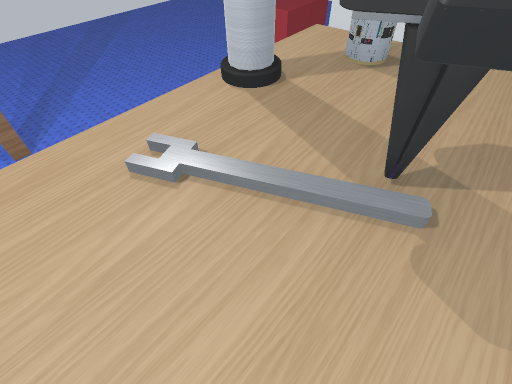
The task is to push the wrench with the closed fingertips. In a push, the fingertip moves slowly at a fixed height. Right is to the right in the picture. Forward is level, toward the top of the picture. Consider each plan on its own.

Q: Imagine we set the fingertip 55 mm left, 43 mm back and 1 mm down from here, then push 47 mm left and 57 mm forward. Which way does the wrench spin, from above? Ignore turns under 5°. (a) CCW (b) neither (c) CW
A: a

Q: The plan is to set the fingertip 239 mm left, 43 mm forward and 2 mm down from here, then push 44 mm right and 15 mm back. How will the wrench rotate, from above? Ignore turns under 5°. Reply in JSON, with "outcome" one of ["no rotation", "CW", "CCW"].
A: {"outcome": "no rotation"}

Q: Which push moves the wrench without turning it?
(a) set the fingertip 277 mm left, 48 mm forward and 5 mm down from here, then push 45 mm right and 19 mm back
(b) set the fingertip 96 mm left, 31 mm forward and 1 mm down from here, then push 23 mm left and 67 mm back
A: (a)
